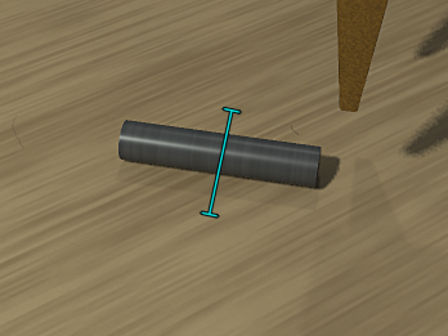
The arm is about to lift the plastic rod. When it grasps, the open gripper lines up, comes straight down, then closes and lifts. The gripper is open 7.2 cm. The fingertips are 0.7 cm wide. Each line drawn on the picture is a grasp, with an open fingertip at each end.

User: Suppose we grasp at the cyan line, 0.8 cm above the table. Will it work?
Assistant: Yes.
